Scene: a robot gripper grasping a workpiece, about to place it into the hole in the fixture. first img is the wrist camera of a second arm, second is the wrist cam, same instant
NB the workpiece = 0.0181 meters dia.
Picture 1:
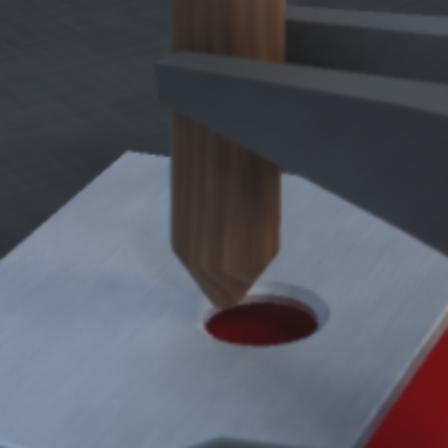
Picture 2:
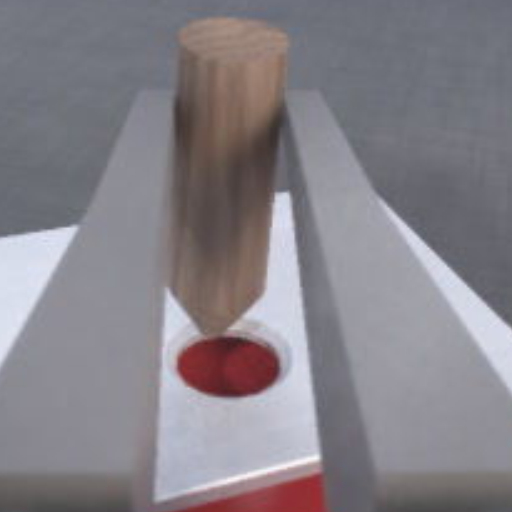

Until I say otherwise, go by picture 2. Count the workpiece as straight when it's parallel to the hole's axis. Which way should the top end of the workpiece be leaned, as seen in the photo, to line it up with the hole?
Left

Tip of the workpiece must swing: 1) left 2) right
2

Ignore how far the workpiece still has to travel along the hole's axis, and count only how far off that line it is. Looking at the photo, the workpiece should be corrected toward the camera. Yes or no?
Yes

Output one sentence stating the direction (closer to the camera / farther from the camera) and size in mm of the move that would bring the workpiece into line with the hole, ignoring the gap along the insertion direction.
Move it 5 mm closer to the camera.

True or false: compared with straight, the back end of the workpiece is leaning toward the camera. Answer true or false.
true

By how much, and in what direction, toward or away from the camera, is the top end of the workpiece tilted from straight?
2° toward the camera

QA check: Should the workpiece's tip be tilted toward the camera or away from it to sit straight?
The tip should be tilted 2° toward the camera.

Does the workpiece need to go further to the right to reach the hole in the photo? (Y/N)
Y

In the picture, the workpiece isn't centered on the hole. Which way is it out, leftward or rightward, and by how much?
Leftward, 3 mm

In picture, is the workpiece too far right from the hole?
No
